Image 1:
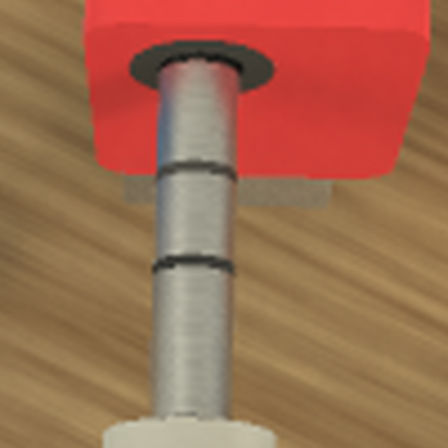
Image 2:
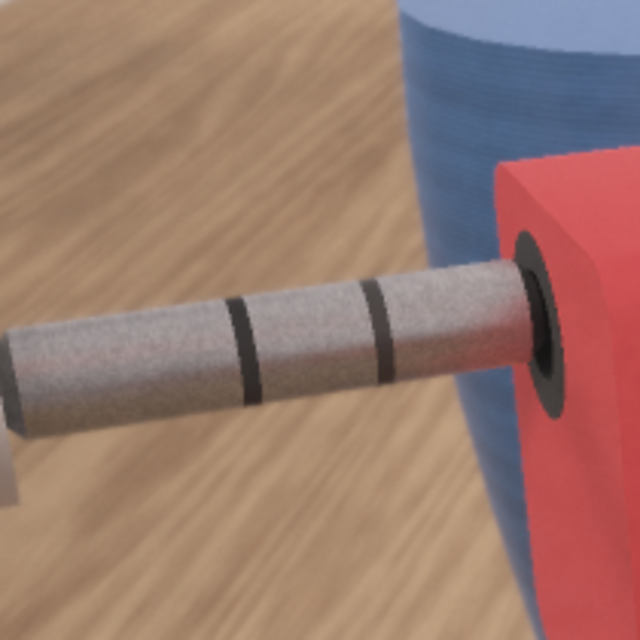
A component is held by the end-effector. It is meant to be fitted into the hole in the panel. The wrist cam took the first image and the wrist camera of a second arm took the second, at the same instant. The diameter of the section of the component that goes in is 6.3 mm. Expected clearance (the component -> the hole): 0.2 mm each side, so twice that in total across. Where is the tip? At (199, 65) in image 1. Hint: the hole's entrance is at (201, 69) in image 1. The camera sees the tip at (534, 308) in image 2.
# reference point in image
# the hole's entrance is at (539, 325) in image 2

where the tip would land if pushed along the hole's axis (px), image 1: (199, 64)
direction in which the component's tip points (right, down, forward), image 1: [0.03, -0.98, 0.20]
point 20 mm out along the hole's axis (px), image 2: (193, 377)
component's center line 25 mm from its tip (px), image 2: (94, 374)
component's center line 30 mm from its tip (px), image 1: (190, 436)
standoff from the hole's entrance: 0 mm
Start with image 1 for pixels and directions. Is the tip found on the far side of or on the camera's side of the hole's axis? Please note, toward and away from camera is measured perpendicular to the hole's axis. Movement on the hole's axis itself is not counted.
camera's side
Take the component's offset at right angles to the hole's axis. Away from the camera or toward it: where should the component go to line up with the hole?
Away from it
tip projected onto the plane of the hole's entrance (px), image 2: (536, 308)
